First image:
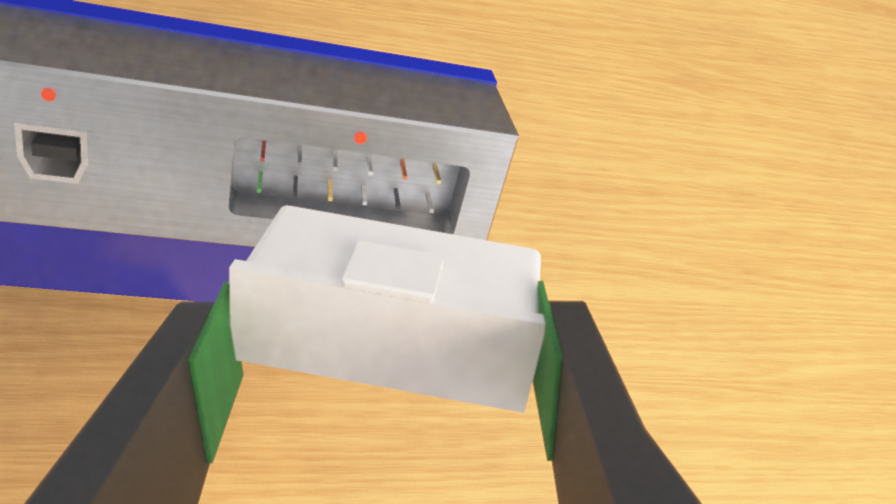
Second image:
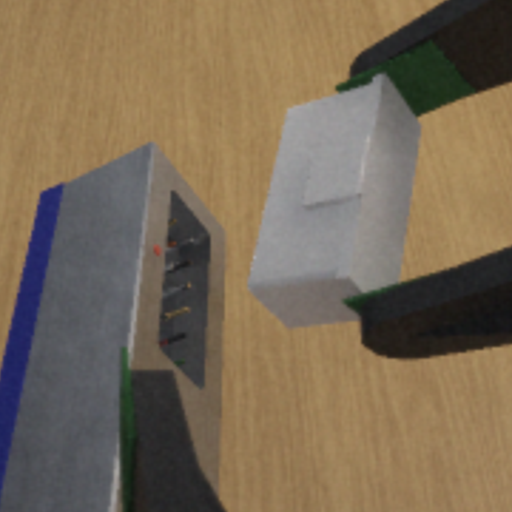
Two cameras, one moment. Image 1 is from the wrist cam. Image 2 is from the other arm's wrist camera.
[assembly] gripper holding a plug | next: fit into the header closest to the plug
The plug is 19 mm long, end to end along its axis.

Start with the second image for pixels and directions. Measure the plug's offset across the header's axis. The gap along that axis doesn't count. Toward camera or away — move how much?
5.6 mm toward the camera.
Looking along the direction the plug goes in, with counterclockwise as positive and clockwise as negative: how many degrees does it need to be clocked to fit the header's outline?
-5°
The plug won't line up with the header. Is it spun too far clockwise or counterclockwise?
It's spun 5° too far counterclockwise.
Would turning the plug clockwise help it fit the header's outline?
Yes.
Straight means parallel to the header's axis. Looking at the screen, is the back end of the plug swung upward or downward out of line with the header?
downward
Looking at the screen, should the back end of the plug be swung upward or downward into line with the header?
upward
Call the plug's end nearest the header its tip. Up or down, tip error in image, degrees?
Up 9°
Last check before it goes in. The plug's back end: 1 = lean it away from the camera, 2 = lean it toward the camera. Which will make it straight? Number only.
1
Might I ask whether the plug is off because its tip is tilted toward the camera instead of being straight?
No
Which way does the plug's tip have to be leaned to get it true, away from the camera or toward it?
Toward
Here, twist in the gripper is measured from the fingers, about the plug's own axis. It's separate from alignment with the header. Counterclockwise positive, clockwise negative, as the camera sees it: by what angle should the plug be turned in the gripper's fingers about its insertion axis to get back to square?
7°
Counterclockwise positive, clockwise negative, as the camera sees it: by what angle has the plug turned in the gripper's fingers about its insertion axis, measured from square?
-7°
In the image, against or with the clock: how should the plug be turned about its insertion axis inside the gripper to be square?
against the clock
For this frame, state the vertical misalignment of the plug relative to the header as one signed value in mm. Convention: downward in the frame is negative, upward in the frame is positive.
+4.9 mm
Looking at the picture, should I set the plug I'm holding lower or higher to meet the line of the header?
lower
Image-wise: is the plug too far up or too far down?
Too far up
